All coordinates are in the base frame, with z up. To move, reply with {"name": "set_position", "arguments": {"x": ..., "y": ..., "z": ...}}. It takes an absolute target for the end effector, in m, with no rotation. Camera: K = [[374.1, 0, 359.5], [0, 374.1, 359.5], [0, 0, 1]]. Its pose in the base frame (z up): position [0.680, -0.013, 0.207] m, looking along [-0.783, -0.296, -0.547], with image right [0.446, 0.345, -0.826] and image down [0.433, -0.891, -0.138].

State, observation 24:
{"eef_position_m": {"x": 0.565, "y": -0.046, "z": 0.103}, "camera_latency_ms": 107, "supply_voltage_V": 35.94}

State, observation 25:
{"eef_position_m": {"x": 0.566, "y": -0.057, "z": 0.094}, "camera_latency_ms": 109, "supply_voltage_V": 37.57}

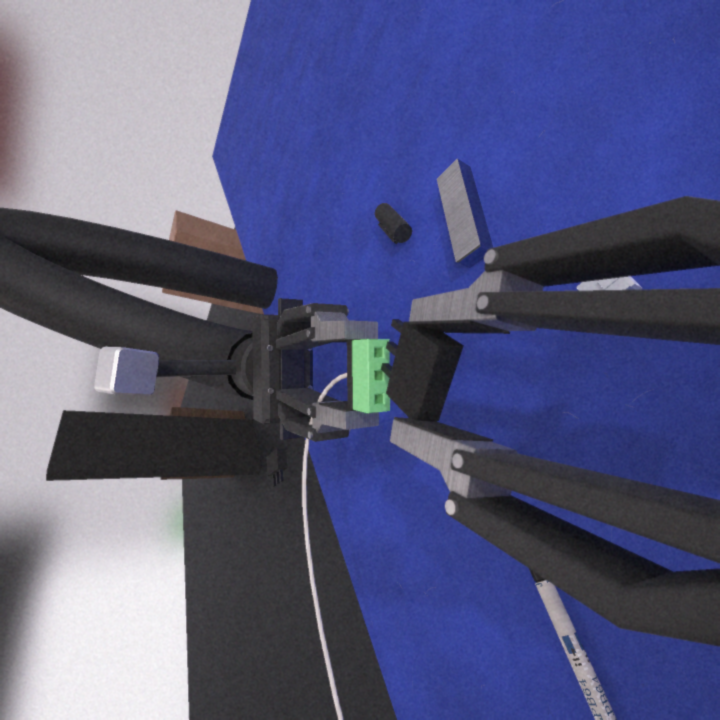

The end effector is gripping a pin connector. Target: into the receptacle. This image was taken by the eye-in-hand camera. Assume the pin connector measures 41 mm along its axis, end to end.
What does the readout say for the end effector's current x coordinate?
0.566 m
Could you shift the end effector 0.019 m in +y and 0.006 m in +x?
{"name": "set_position", "arguments": {"x": 0.572, "y": -0.038, "z": 0.094}}
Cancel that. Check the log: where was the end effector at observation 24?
{"x": 0.565, "y": -0.046, "z": 0.103}
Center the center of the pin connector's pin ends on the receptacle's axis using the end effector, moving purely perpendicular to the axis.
{"name": "set_position", "arguments": {"x": 0.573, "y": -0.071, "z": 0.093}}
